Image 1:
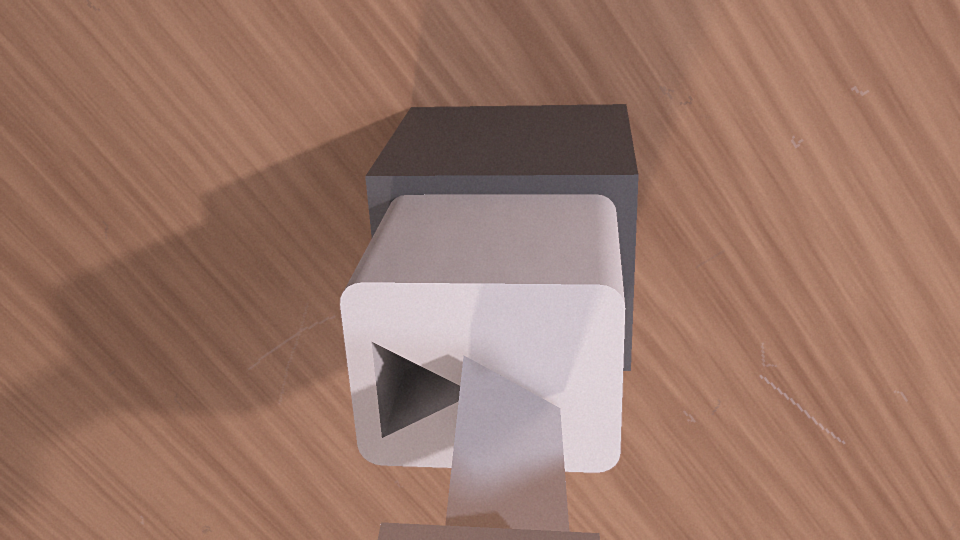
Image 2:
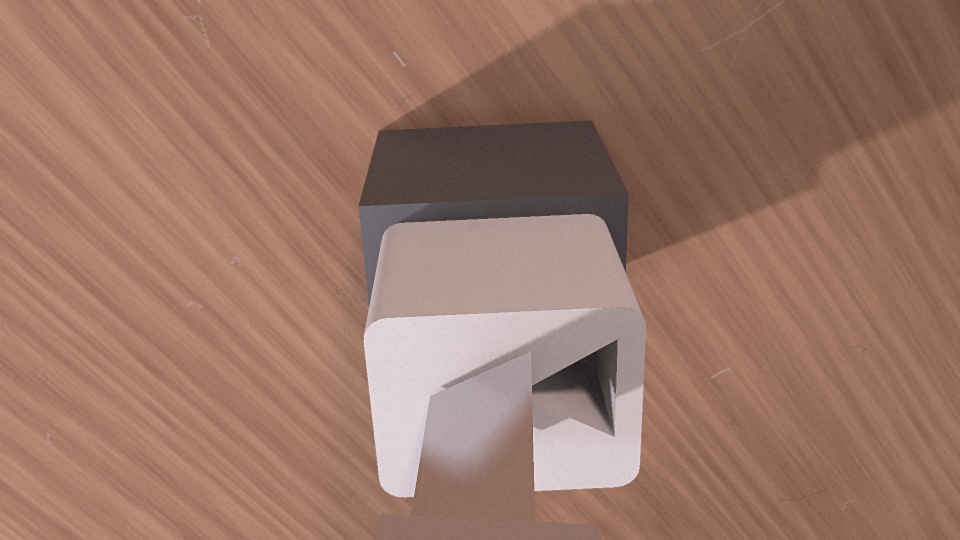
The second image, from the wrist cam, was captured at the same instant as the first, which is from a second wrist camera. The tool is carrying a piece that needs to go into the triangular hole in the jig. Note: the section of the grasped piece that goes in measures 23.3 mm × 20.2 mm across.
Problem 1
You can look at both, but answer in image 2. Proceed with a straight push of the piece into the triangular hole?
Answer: No. Tilt the piece's rear end 4 deg right, pivoting on its tip. Turn it 4 deg counterclockwise, as seen from its rear end. Shift the piece 18.1 mm right and 3.1 mm to the far side. Then slide it straight in.
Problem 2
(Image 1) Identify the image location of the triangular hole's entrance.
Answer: [409, 391]
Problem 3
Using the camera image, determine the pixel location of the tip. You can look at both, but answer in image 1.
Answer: [495, 405]
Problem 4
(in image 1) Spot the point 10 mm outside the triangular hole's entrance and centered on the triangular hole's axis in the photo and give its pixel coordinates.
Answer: [400, 419]
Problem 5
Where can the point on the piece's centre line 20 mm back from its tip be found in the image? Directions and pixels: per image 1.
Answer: [492, 465]
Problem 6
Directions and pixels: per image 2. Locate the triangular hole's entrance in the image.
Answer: [582, 391]
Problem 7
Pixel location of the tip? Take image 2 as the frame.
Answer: [495, 398]
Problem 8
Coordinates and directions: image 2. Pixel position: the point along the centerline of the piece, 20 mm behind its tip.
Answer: [492, 459]
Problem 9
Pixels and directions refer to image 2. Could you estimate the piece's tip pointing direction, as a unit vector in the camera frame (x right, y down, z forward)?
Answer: [0.04, -0.44, 0.90]
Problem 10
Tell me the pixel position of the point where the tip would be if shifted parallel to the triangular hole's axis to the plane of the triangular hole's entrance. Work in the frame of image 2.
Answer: [494, 391]
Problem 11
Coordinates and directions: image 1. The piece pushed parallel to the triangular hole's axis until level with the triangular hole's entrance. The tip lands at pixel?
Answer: [496, 397]
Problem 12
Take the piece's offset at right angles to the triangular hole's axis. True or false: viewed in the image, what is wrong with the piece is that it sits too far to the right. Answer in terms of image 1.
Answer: True
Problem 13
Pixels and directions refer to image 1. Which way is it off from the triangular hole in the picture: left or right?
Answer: Right
